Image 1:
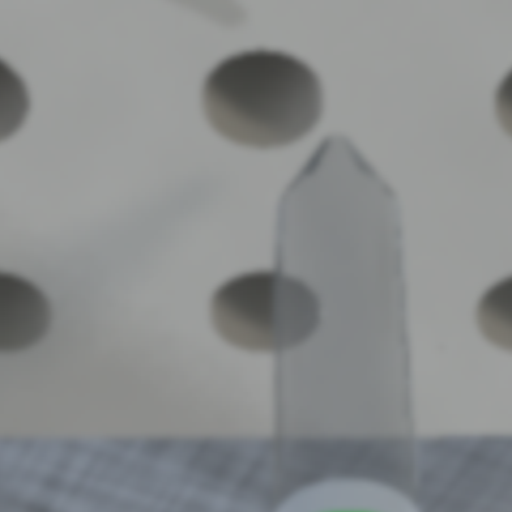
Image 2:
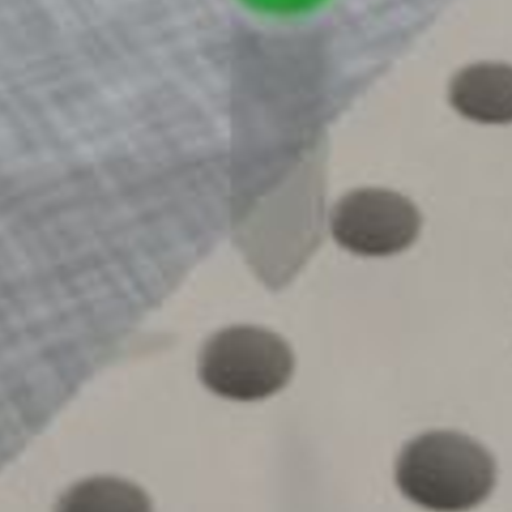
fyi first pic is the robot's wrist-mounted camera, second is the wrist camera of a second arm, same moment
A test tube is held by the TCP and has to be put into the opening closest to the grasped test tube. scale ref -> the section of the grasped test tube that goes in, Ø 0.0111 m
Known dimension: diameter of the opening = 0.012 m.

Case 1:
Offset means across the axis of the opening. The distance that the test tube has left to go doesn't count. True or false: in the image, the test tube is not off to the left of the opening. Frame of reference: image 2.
True

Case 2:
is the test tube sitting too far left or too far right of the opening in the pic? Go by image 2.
too far right

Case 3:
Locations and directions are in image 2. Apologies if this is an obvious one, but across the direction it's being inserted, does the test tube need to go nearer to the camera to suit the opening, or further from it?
nearer
